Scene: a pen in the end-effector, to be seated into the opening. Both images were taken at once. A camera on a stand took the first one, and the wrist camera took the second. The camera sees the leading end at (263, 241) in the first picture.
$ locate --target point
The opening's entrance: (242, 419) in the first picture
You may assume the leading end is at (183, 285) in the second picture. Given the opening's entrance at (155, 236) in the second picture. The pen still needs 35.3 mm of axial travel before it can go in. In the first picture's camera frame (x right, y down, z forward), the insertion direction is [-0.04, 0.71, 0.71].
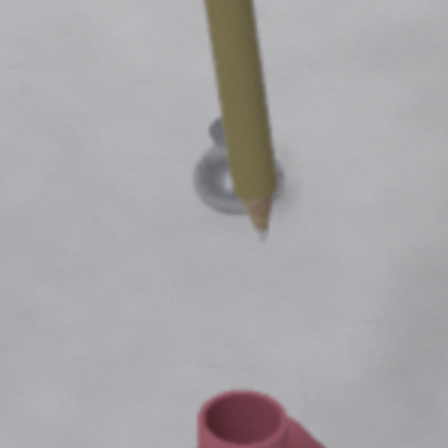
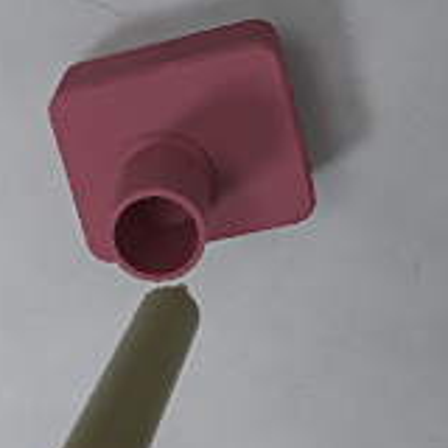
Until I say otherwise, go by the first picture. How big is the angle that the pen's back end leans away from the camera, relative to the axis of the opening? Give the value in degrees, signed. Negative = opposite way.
1
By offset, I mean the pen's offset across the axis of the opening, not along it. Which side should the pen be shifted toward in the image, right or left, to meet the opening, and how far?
Left, 3 mm
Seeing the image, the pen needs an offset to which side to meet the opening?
The left
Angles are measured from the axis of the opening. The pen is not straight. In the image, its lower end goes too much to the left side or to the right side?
right
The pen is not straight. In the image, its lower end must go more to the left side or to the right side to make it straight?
left
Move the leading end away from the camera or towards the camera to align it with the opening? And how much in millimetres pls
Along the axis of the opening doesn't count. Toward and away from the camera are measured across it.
Towards, 8 mm
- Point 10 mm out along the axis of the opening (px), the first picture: (243, 378)
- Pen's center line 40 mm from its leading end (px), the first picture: (235, 49)
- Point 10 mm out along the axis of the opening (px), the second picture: (152, 258)
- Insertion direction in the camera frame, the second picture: [0.15, -0.32, 0.93]
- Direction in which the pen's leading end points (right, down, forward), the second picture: [0.27, -0.25, 0.93]
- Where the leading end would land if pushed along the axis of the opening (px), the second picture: (191, 200)
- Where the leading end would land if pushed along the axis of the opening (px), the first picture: (259, 390)
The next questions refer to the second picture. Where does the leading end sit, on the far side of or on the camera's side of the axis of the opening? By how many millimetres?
Camera's side, 7 mm
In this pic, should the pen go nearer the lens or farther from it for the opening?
Farther
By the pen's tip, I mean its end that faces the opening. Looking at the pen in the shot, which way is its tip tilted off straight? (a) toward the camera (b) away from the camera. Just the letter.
b
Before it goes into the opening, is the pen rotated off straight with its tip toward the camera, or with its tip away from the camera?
It's rotated with its tip away from the camera.
